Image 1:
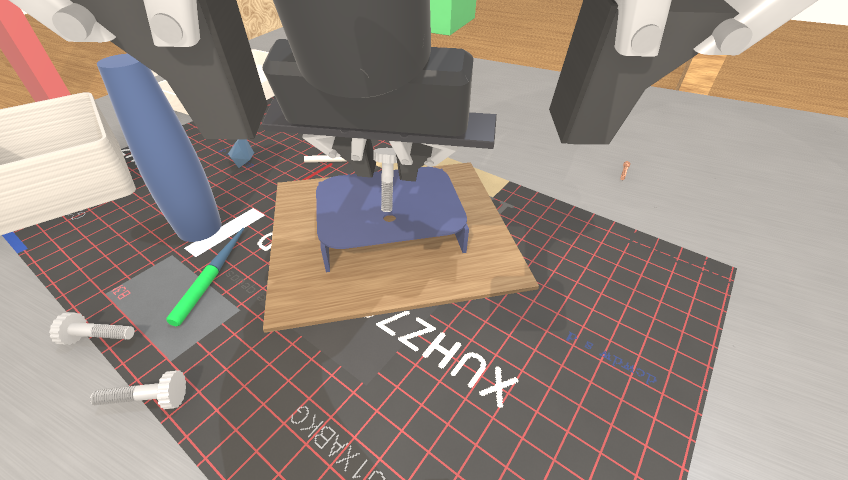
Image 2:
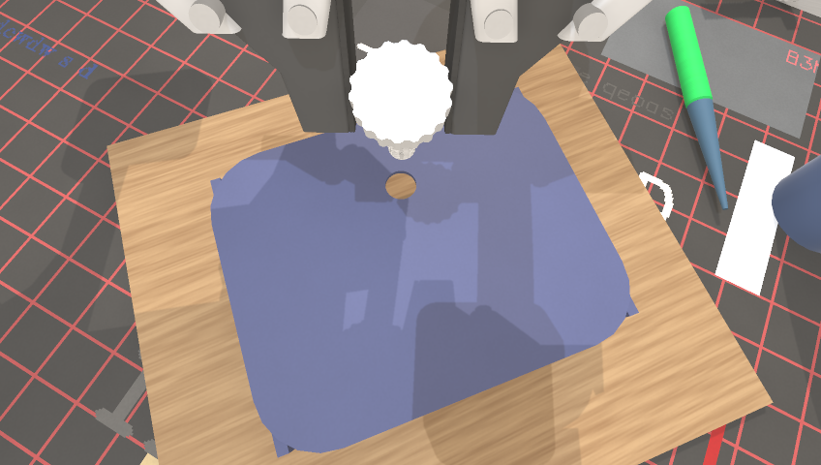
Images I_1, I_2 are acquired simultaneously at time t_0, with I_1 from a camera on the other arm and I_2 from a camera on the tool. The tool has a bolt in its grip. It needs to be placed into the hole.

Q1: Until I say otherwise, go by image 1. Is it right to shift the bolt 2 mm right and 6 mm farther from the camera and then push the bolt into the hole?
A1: No. Swing the bolt's tail end 4.5° left and 15.9° closer to the camera, pivoting on its bottom. Then make that move, and push it straight in.
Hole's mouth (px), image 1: (389, 217)
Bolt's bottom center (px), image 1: (386, 210)
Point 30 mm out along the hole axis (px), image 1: (387, 183)
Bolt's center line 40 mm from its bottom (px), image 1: (388, 153)
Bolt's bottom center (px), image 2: (401, 146)
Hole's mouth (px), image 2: (400, 184)
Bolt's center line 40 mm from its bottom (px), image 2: (401, 94)
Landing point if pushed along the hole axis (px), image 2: (401, 166)
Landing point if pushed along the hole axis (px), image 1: (387, 223)
